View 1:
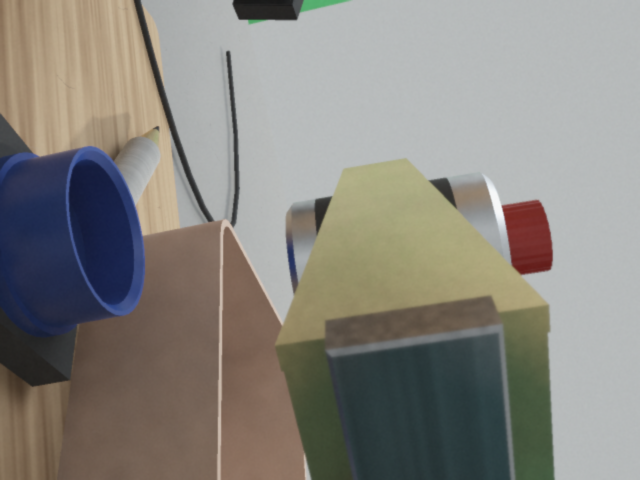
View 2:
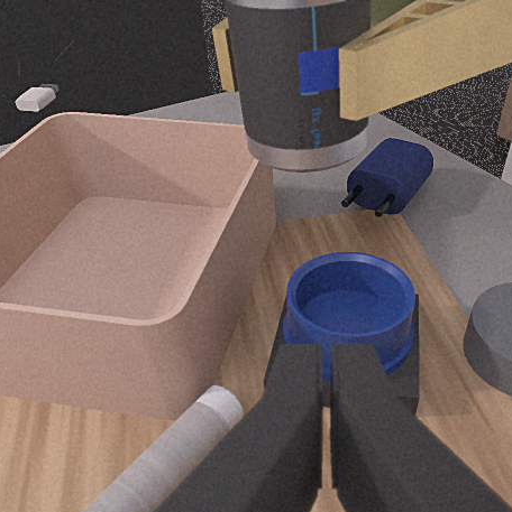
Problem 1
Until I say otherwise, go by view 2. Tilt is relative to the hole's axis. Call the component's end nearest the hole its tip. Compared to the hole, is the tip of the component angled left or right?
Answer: Right.
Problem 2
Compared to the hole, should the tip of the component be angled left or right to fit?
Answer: Left.
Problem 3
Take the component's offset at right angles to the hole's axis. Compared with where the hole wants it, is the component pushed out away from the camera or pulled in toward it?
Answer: Pushed out
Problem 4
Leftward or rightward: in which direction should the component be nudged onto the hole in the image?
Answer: Rightward
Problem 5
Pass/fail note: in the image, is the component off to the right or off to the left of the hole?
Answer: Off to the left
